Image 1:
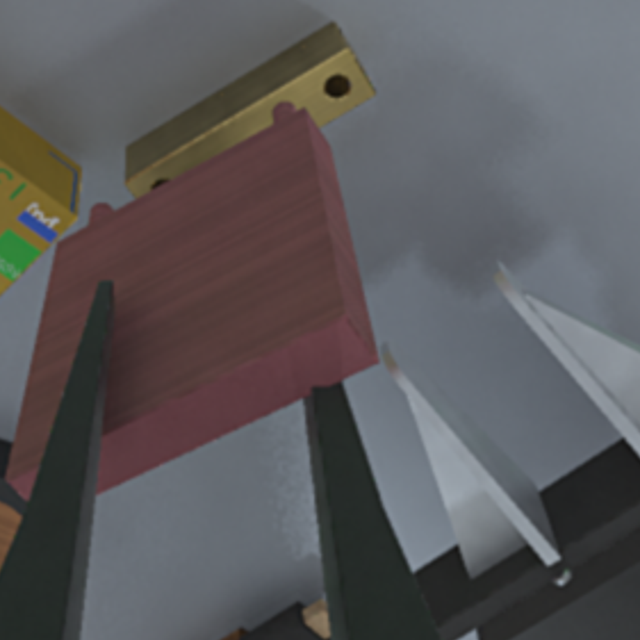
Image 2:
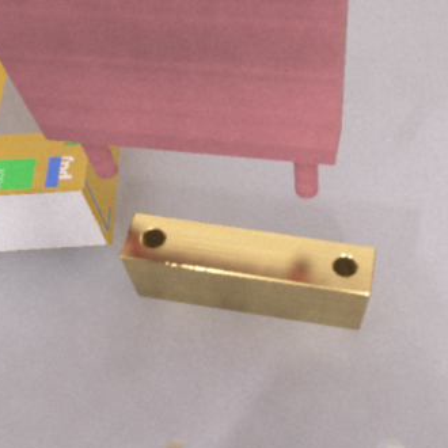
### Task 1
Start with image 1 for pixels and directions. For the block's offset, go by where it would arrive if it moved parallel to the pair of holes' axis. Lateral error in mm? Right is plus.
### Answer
-13 mm
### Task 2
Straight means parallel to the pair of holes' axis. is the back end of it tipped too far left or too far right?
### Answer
left
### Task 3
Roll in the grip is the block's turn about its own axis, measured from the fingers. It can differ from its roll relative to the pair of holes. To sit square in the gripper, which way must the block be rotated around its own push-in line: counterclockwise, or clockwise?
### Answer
It must be rotated clockwise, by 32 degrees.
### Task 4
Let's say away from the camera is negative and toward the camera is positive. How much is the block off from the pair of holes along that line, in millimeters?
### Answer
+3 mm
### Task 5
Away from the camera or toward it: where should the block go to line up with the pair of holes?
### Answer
Away from it
